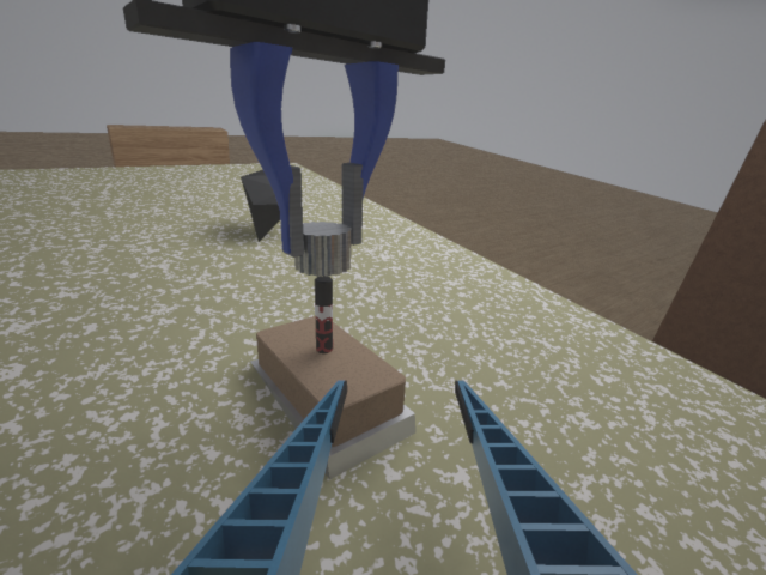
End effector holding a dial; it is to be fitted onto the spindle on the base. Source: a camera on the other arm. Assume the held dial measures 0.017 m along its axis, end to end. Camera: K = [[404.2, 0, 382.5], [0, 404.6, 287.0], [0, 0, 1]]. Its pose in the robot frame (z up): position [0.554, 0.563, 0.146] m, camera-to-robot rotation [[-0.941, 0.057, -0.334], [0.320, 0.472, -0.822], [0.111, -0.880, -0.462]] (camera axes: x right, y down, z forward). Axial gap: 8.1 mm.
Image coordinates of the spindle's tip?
(323, 278)

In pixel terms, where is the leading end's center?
(323, 266)

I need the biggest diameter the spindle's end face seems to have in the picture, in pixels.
16

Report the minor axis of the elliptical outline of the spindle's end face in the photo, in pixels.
6

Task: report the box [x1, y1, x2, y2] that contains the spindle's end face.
[315, 275, 331, 281]

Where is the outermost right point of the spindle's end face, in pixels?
(331, 278)

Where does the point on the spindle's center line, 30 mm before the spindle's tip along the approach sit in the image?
(322, 213)

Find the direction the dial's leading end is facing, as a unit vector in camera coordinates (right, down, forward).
[-0.04, 0.92, 0.38]

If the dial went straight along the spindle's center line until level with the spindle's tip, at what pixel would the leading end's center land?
(323, 283)

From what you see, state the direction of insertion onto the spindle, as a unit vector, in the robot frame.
[-0.04, 0.11, -0.99]

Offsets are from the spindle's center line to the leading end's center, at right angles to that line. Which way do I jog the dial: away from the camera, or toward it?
away

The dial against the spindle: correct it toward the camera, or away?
away

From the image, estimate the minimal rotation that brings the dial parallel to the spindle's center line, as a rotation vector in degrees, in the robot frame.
[0, 0, 0]
